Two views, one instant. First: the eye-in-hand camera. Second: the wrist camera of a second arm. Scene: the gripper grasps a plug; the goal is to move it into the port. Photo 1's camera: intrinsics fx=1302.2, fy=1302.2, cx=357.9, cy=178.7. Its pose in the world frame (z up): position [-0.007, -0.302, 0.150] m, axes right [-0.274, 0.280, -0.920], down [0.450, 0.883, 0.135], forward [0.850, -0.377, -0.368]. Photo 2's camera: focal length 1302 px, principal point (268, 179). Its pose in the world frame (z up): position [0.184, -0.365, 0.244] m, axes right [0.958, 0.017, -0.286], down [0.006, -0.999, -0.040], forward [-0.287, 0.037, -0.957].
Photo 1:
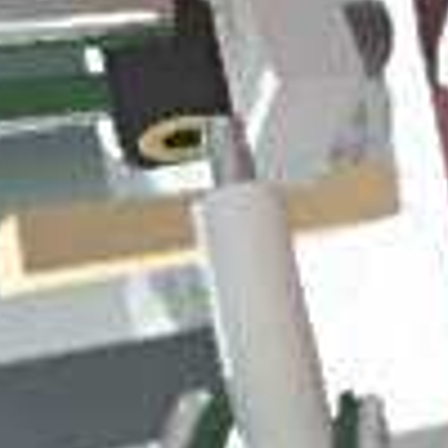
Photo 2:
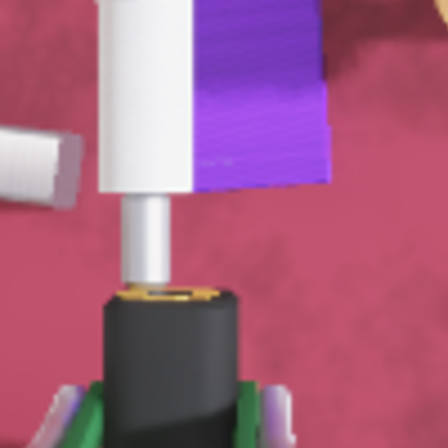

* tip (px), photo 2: (146, 287)
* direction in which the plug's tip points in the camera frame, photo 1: [-0.22, -0.89, 0.40]
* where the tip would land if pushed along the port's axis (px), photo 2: (146, 289)
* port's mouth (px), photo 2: (168, 293)
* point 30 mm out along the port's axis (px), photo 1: (230, 369)
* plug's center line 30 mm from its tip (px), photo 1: (270, 353)
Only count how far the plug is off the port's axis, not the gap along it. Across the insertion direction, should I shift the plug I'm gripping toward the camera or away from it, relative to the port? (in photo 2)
I should shift it toward the camera.
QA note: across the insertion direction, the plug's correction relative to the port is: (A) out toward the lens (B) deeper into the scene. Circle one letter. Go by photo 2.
A
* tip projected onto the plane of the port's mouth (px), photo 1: (221, 119)
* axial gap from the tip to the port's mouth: 0.2 mm
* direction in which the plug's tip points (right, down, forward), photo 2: [0.00, 1.00, 0.02]
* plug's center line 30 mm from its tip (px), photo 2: (145, 23)
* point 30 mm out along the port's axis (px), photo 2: (168, 20)
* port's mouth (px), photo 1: (185, 138)
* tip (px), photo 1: (221, 120)
